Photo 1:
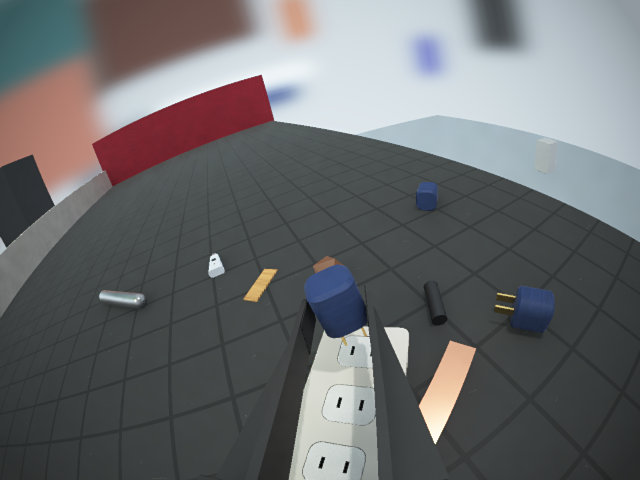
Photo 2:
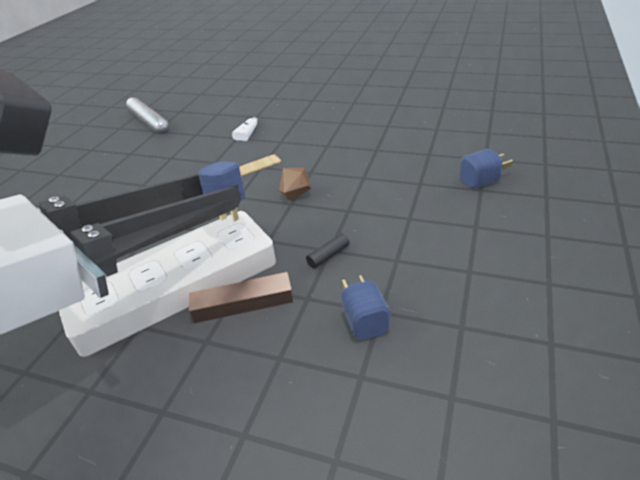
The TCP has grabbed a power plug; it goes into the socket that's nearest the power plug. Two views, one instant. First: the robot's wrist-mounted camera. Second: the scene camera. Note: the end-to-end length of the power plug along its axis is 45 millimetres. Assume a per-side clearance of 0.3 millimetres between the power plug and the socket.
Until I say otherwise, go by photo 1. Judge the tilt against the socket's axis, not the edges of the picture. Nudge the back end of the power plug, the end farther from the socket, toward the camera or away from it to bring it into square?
Toward the camera

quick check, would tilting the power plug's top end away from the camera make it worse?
yes

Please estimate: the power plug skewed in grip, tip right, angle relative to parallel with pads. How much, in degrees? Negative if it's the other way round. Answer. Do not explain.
12

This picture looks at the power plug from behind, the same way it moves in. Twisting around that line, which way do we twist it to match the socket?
Clockwise.

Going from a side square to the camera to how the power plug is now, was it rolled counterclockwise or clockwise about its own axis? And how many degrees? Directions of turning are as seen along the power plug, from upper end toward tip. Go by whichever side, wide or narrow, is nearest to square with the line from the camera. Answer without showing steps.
Clockwise, 2°

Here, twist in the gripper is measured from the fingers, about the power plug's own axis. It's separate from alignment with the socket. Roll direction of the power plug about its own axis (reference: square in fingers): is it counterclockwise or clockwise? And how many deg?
Counterclockwise, 15°
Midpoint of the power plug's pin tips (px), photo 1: (355, 338)
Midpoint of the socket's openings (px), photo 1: (362, 351)
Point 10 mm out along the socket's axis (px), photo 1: (360, 342)
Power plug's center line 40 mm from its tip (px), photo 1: (329, 286)
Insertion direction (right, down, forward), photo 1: [0.22, 0.82, 0.52]
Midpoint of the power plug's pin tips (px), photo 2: (230, 220)
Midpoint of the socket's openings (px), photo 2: (235, 236)
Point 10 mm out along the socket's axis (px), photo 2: (233, 226)
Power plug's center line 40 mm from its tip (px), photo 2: (219, 172)
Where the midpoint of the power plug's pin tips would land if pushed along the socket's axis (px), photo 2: (233, 234)
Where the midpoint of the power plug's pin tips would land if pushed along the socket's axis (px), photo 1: (358, 351)
